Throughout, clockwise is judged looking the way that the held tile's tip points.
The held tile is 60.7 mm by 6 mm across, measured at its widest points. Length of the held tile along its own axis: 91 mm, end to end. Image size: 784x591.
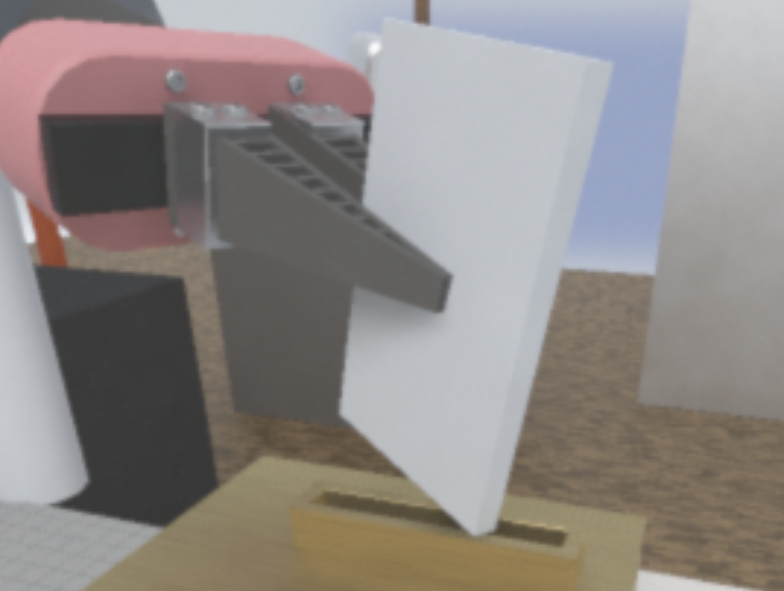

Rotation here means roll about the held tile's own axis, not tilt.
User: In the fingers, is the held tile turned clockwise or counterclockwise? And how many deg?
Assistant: Clockwise, 10 degrees
